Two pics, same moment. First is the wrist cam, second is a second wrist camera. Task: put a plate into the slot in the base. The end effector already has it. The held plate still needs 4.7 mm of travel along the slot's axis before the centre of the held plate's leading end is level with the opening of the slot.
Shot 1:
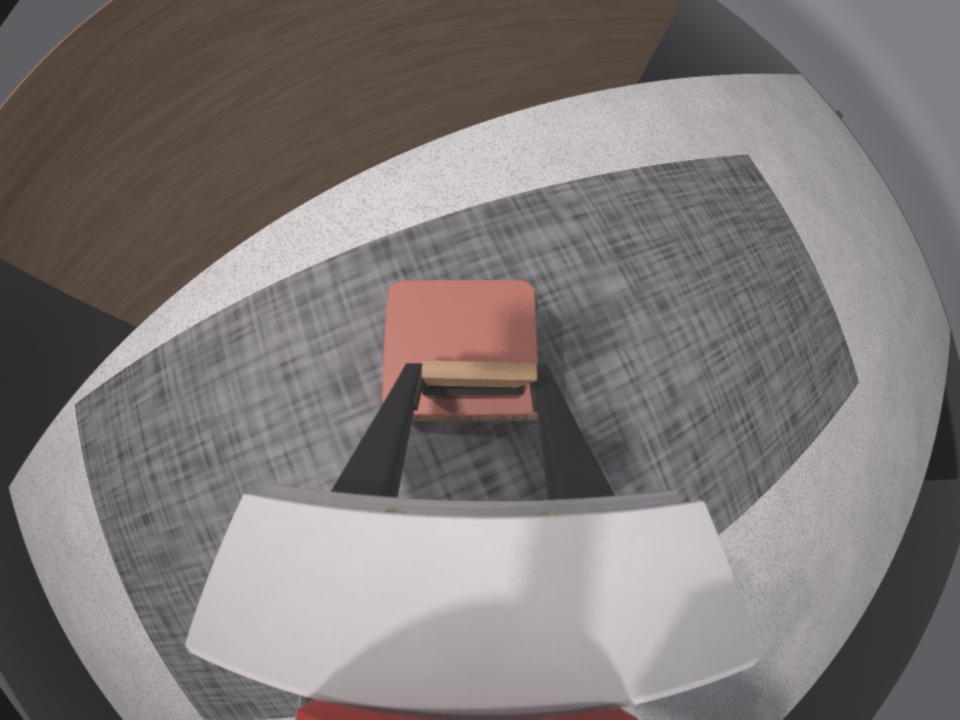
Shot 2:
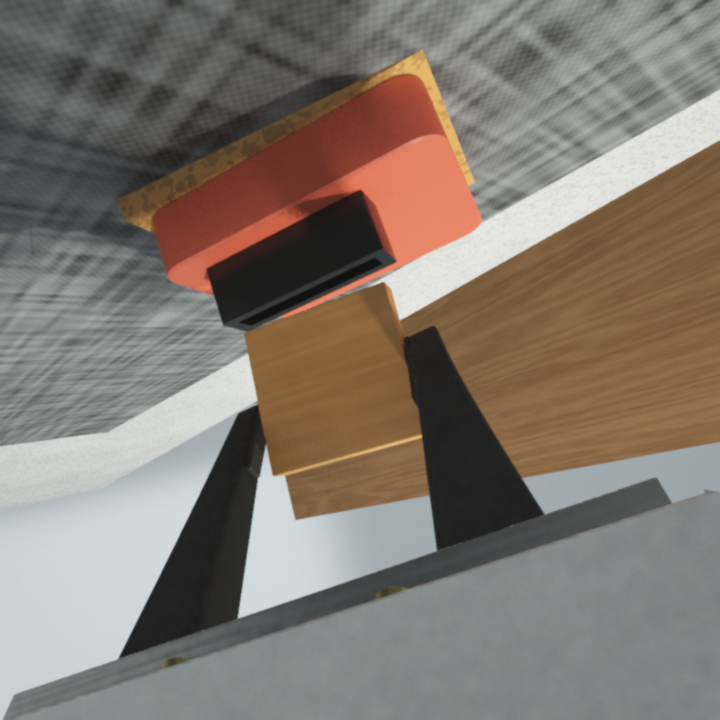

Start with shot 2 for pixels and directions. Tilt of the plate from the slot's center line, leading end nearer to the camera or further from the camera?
Further
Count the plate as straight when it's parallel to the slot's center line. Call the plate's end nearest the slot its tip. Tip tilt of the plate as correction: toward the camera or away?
As correction, the tip should be tilted 2° toward the camera.
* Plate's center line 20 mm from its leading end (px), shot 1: (476, 375)
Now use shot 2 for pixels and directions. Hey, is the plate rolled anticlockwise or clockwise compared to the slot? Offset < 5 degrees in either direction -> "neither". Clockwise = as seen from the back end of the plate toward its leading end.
neither
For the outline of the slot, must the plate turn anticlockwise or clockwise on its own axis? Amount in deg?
1 degree anticlockwise
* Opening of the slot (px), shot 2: (309, 293)
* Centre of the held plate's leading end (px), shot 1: (472, 379)
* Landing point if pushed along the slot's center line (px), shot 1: (472, 381)
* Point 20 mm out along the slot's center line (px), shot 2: (334, 367)
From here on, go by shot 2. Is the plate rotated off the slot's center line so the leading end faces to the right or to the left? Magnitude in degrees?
5 degrees right
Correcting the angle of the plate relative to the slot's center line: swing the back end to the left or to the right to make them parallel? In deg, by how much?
5 degrees right
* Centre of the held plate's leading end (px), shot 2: (315, 310)
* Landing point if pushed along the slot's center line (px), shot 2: (310, 293)
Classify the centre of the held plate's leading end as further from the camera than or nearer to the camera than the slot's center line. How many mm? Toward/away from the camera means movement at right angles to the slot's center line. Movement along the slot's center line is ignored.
0.1 mm nearer
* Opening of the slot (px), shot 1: (473, 381)
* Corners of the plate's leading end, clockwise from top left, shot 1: (428, 371), (516, 374), (516, 387), (427, 385)
